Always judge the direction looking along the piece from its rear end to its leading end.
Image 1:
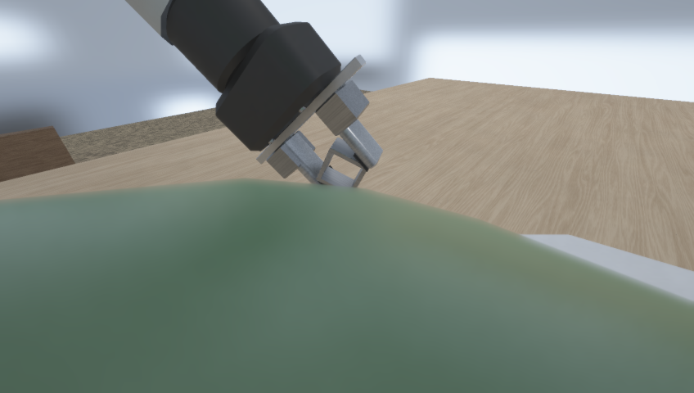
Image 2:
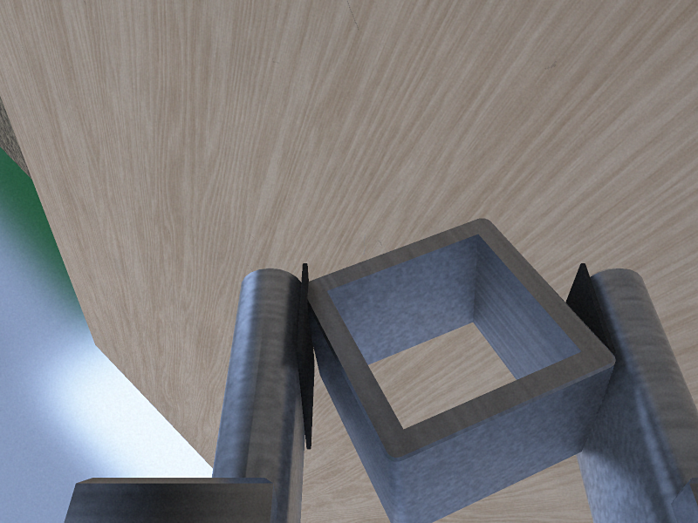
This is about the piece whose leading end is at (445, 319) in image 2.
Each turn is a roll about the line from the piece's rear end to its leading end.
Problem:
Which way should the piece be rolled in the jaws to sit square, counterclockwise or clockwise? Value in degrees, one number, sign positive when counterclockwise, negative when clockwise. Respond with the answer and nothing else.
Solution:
23
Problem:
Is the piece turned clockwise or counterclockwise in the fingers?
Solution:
clockwise
